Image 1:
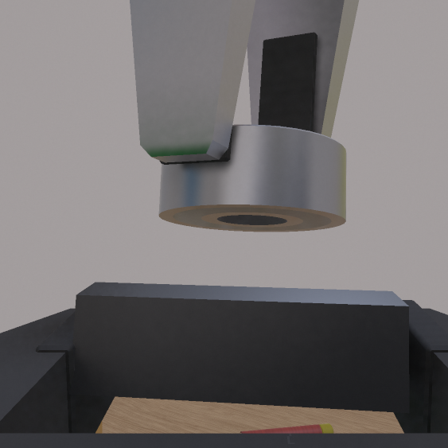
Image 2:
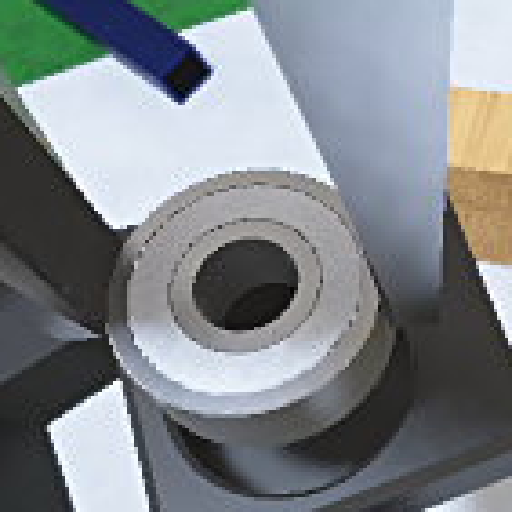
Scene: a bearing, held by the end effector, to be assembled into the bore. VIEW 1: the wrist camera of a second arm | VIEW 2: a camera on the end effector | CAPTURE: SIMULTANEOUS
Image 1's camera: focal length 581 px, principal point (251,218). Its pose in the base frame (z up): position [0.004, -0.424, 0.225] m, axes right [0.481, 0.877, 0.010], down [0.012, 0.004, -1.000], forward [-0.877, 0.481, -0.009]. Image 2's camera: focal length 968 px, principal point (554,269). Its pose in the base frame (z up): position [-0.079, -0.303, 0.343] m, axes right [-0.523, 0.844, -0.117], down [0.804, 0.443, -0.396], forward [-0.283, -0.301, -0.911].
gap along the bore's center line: 12.5 mm
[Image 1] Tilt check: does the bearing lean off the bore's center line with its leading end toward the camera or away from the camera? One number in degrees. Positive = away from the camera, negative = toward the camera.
-1.0
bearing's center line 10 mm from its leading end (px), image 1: (253,167)
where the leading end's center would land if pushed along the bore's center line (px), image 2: (291,358)
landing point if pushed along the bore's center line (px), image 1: (250,288)
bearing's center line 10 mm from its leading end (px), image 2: (252,294)
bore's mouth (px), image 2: (290,372)
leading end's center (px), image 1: (252,220)
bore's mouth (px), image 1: (260,288)
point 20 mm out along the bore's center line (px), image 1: (264,180)
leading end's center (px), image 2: (270,325)
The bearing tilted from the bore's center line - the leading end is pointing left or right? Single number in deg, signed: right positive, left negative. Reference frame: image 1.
0.1
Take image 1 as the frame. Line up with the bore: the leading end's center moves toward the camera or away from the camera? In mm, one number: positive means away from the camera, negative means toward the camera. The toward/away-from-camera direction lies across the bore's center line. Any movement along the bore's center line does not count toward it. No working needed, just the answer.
-0.9
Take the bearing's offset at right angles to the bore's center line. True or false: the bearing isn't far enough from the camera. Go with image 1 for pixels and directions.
False
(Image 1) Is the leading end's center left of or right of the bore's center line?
left
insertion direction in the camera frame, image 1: [-0.03, 0.99, -0.13]
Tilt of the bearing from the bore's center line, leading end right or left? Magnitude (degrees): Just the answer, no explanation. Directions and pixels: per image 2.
0.8° left
